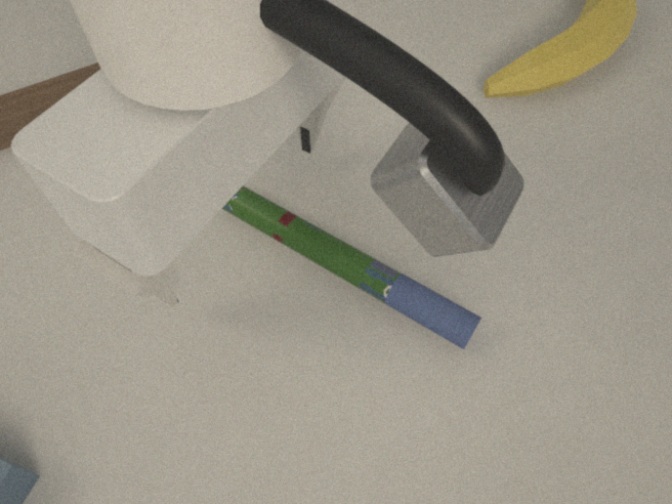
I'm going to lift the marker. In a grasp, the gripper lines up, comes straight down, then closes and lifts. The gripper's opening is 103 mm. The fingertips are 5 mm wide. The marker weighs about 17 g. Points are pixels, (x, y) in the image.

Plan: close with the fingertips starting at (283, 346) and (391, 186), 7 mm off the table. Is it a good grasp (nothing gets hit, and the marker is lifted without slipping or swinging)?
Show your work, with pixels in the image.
Way in: clear.
The fingers overlap it by 9 mm from their tips.
Width at the pads: 15 mm
Once gripped, the pads press on it head-on.
Weight: about 17 g
Center of mass: (340, 258), 1 mm horizontally from the middle of where it's gripped
The pads can hold that.
Answer: Yes
